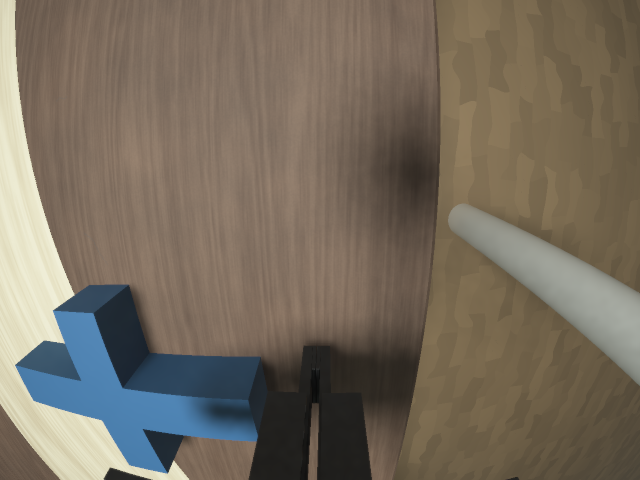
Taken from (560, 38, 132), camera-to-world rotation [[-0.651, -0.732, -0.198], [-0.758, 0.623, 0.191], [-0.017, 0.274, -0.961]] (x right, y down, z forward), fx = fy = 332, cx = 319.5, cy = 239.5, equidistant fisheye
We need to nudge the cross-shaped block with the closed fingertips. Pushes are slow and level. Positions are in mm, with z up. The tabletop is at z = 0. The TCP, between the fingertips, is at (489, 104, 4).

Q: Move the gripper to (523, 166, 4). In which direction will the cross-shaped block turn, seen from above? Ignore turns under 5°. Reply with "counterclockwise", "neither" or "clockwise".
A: neither

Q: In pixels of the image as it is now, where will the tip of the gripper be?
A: (185, 376)

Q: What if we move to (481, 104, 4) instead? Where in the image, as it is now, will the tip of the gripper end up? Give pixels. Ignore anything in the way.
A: (326, 372)

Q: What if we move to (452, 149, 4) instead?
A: (299, 438)
